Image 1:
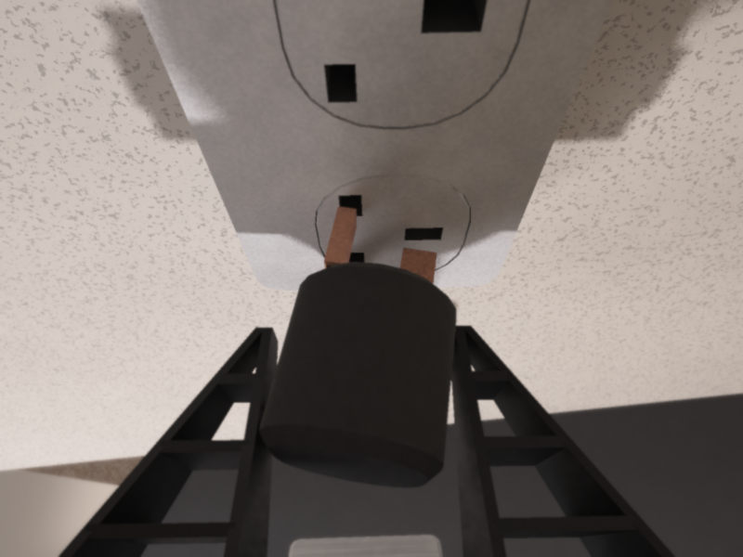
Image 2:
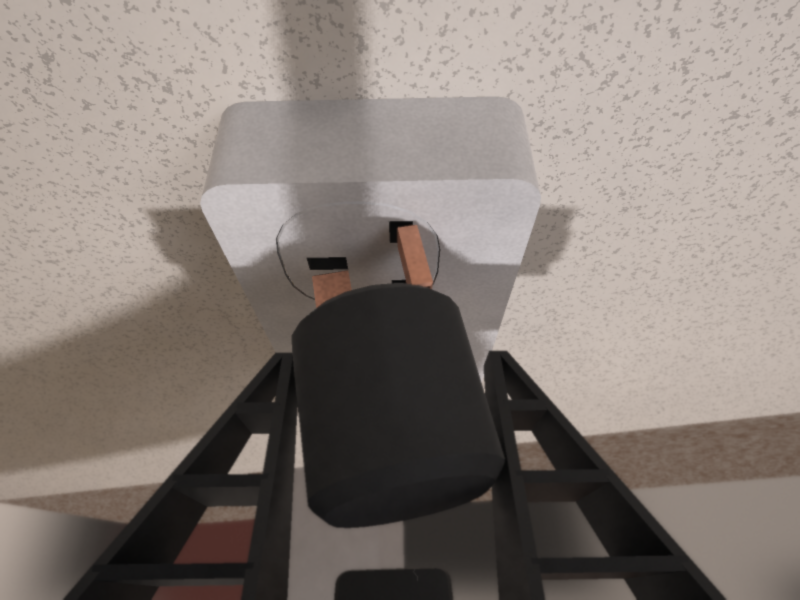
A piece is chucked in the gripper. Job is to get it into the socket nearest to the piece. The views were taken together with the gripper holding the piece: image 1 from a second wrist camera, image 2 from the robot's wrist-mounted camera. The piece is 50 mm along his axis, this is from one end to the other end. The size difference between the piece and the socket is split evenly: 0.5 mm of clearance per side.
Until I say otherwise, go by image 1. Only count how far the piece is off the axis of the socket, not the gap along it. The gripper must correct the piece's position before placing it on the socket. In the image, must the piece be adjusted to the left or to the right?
To the right
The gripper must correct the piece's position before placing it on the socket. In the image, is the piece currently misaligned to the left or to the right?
To the left
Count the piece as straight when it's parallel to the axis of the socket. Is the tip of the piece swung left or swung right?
It's swung right.
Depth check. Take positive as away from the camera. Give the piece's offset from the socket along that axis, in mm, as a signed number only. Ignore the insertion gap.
+1.2
